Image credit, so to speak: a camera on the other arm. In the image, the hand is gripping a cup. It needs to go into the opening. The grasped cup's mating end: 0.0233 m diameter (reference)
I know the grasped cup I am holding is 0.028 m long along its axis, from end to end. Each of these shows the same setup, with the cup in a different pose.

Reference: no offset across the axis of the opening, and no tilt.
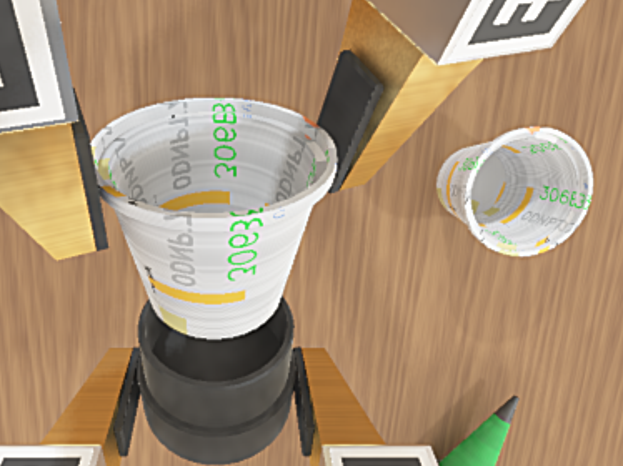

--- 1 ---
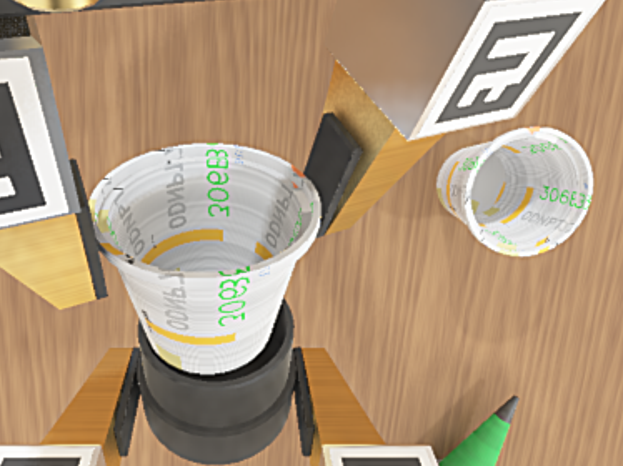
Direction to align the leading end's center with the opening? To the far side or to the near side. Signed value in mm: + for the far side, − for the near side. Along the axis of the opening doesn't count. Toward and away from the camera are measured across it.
0.5
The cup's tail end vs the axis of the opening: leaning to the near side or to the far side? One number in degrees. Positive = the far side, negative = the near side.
0
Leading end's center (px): (209, 319)
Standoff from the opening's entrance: 0.6 mm

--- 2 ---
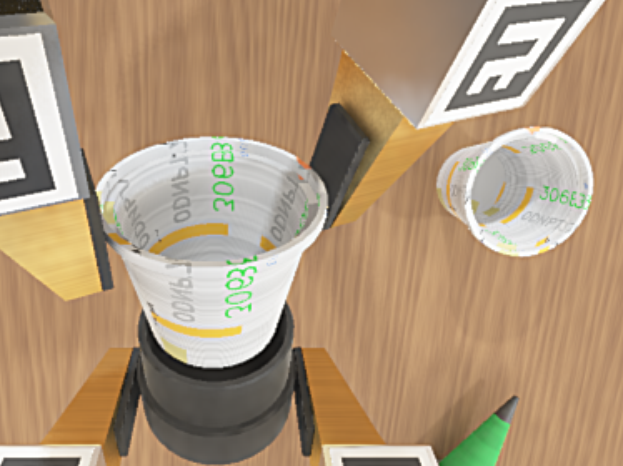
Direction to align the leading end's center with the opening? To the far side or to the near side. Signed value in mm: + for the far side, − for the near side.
0.2
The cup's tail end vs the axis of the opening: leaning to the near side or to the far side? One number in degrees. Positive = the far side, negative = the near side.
0
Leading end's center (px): (214, 314)
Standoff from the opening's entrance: 1.7 mm

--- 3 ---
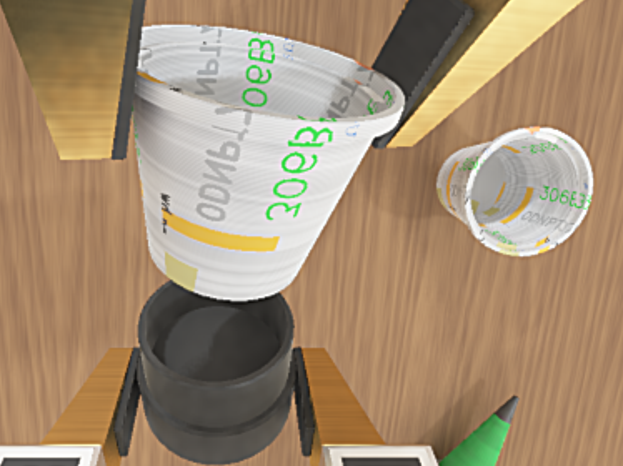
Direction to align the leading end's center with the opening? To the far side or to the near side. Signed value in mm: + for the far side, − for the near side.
4.1
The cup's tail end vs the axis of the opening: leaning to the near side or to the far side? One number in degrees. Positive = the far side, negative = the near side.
3
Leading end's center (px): (225, 246)
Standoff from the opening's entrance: 21.6 mm
